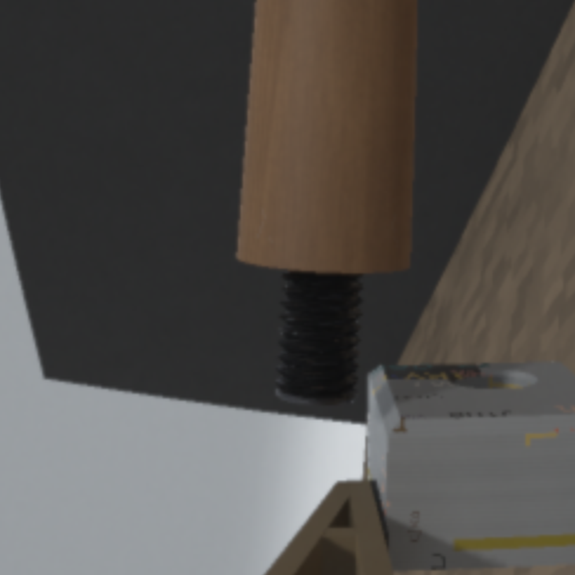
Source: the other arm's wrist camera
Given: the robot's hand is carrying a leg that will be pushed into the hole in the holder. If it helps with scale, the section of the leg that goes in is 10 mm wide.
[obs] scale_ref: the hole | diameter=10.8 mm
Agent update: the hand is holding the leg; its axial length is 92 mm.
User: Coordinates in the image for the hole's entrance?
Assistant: [492, 379]
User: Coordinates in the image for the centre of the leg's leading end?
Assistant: [316, 397]
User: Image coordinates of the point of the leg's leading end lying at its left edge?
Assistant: [276, 394]
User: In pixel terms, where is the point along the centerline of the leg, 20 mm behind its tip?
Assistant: [325, 230]
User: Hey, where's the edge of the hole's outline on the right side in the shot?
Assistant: [532, 378]
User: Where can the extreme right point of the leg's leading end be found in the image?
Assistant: [356, 399]
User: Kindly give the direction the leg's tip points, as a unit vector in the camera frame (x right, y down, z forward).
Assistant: [-0.05, 1.00, -0.02]
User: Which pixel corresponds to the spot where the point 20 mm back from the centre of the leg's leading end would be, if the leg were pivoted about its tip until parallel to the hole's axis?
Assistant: [316, 230]
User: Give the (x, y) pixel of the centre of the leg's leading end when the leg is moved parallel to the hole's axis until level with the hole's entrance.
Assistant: [316, 411]
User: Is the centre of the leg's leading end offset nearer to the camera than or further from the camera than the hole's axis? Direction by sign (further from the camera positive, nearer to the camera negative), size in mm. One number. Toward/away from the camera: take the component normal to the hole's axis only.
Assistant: -18.7
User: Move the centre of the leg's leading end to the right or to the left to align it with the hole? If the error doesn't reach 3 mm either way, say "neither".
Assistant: Right
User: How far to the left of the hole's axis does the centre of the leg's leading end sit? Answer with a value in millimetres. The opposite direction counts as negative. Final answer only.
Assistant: 22.2
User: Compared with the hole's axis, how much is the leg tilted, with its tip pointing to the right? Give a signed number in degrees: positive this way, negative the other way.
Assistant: -3
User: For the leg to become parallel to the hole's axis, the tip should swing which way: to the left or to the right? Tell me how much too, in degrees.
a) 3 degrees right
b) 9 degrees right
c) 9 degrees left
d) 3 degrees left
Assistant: a
